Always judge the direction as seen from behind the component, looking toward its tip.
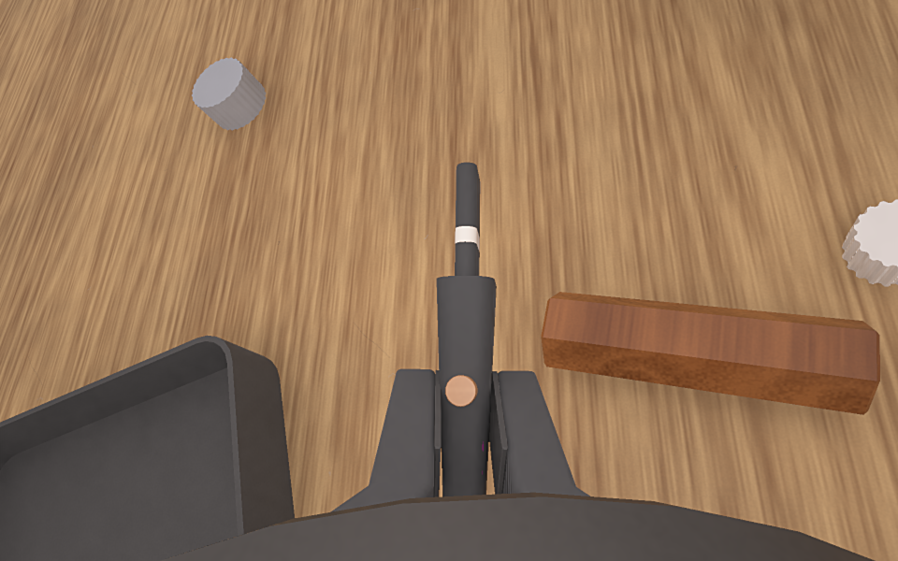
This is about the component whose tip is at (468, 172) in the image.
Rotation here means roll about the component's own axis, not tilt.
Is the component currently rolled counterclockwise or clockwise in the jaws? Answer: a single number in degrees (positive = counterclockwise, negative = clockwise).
9.0
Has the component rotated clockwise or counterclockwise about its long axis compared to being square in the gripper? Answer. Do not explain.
counterclockwise
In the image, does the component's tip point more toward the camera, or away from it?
away
